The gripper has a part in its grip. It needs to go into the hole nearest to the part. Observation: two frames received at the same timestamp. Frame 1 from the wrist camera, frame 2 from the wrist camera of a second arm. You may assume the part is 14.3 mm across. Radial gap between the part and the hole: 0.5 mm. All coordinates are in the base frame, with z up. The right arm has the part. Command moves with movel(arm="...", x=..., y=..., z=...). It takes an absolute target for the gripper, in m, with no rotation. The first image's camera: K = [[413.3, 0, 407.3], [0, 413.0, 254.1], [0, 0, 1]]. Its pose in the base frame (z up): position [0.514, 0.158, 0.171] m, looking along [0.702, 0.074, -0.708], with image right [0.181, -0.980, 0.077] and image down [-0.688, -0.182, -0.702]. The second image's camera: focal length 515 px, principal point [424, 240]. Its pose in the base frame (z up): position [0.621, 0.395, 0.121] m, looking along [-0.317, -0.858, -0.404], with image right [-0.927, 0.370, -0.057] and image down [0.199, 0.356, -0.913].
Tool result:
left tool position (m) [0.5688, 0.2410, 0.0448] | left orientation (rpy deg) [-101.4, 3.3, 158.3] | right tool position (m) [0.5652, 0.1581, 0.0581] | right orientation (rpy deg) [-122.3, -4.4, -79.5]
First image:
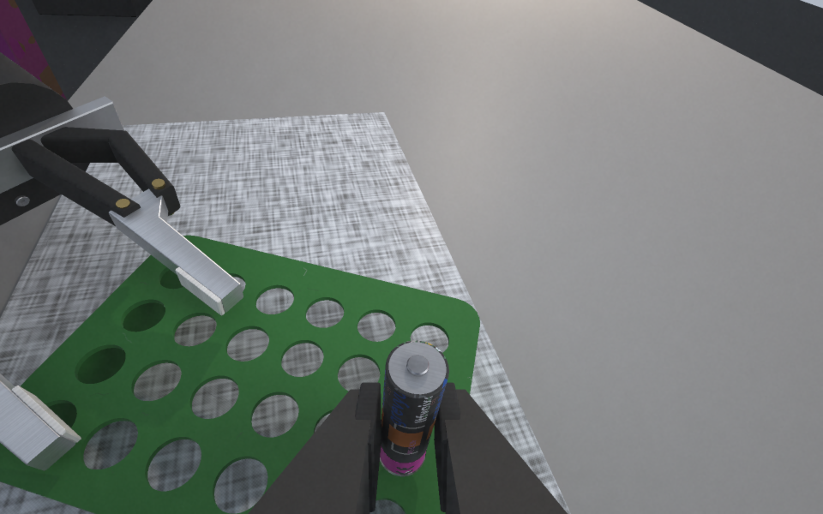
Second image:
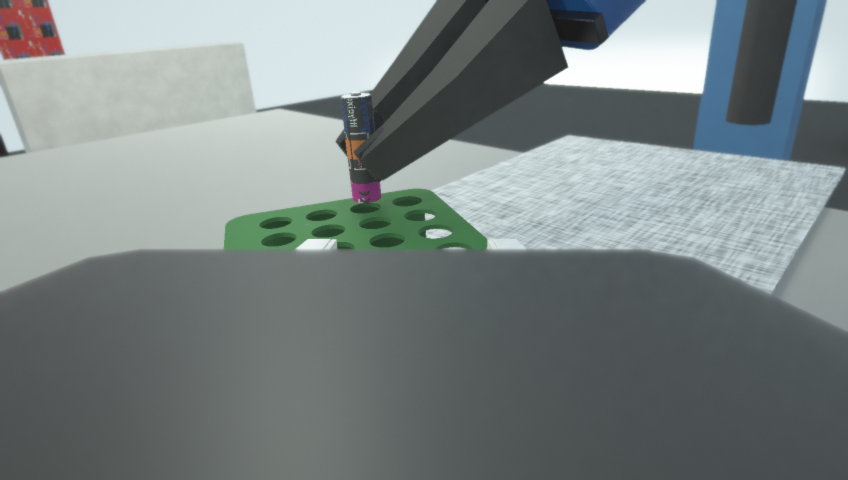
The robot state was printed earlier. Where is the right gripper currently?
[0.5652, 0.1581, 0.0581]
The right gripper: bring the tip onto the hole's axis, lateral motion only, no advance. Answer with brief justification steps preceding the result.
Now at [0.5652, 0.1581, 0.0581]
Move by [0.0015, 0.0000, 0.0000]
x: 0.5652 + 0.0015 = 0.5667
y: 0.1581 + 0.0000 = 0.1581
z: 0.0581 + 0.0000 = 0.0581
Answer: movel(arm="right", x=0.5667, y=0.1581, z=0.0581)
